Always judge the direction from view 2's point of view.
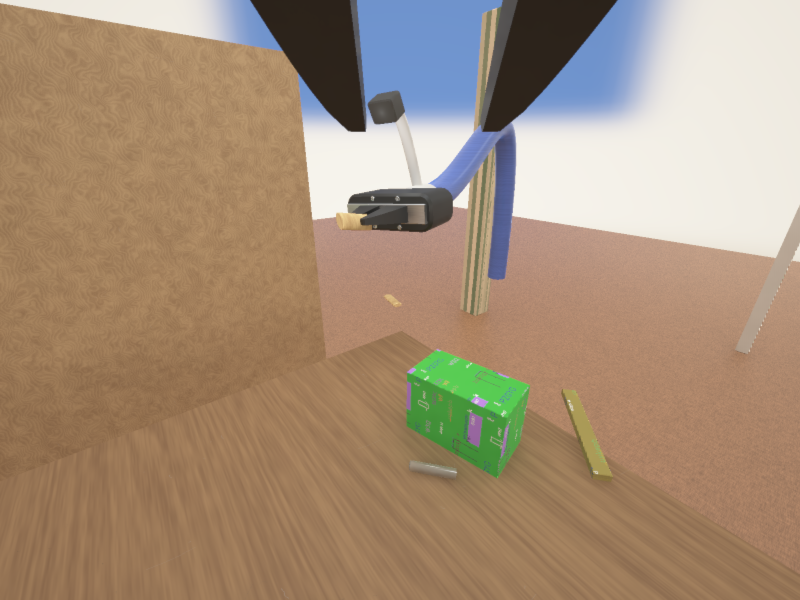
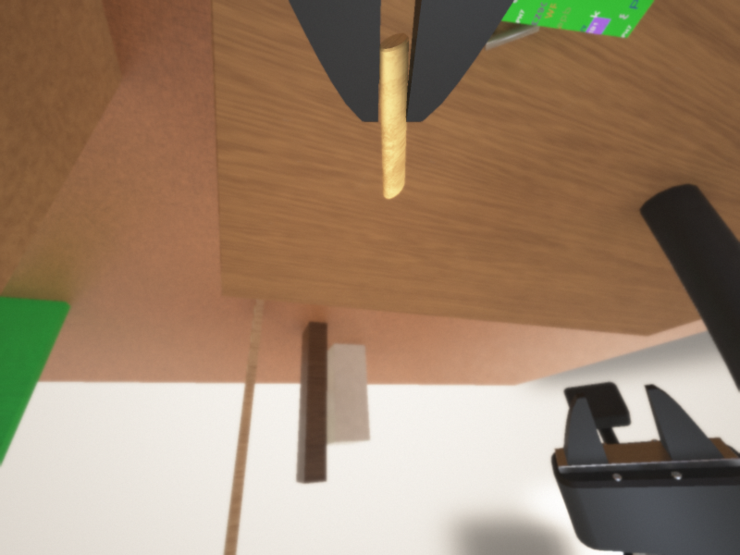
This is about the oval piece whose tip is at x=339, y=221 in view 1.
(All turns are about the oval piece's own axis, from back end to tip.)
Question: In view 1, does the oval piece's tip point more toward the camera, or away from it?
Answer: toward
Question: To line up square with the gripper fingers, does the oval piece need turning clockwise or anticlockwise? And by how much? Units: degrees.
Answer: 21.4° anticlockwise
